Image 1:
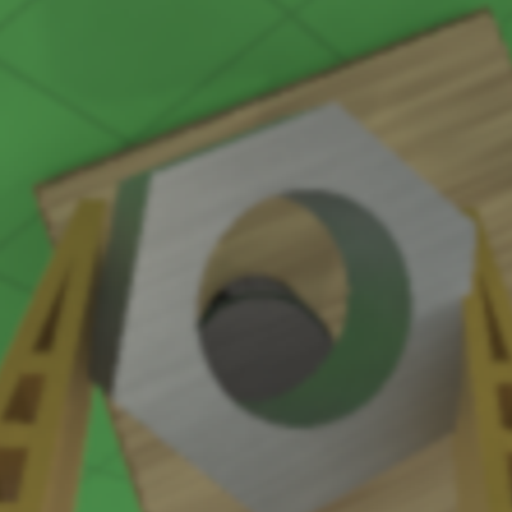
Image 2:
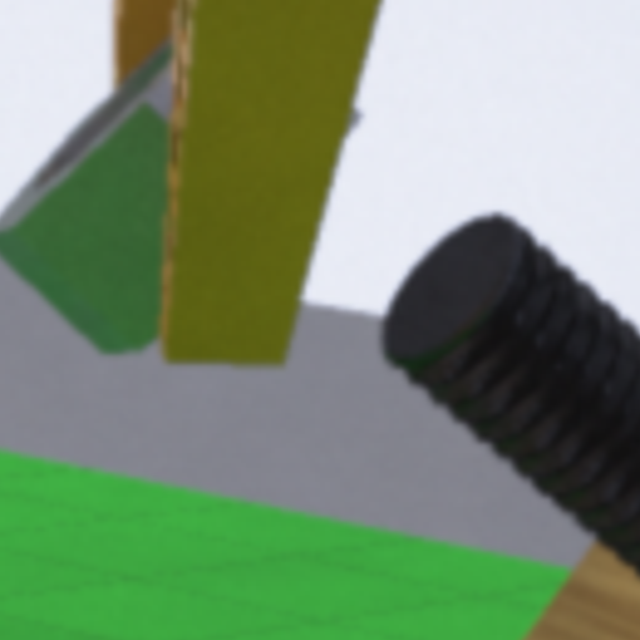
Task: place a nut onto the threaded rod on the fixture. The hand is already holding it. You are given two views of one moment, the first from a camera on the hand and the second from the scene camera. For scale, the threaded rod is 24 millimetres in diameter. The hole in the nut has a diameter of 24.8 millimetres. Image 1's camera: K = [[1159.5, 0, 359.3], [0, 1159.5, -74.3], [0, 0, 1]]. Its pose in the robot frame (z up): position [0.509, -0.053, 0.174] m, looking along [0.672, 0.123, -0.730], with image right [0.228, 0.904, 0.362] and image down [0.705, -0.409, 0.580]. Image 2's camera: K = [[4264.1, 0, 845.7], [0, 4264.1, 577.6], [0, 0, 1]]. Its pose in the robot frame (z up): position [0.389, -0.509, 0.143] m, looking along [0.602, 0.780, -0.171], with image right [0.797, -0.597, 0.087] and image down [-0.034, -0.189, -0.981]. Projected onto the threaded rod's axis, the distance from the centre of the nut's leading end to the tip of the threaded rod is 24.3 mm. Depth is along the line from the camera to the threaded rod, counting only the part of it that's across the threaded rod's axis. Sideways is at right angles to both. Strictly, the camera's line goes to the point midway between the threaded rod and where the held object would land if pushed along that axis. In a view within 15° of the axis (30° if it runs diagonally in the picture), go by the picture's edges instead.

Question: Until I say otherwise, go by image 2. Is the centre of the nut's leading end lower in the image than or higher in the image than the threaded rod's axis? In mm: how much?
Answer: 12 mm lower
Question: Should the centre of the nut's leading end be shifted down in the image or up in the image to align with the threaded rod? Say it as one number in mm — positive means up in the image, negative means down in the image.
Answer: 12
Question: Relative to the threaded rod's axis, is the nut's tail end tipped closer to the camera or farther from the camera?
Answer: Farther
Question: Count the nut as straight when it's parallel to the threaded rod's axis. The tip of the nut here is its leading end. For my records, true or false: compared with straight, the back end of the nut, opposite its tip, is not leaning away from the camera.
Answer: False
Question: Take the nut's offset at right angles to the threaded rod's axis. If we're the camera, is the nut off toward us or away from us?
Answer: away from us
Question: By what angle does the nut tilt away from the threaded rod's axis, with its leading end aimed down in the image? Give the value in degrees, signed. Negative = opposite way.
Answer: 3.8
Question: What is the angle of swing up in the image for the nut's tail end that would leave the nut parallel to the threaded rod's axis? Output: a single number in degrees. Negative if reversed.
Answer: -3.8
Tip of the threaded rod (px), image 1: (260, 377)
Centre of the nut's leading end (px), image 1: (254, 295)
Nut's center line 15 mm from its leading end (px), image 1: (292, 302)
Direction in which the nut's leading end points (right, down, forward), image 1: [-0.37, 0.23, 0.90]
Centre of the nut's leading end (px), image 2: (233, 237)
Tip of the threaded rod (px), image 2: (445, 285)
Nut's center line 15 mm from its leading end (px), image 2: (141, 147)
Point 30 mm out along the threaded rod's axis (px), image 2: (269, 131)
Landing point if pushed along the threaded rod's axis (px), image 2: (376, 358)
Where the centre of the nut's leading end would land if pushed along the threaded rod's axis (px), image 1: (252, 287)
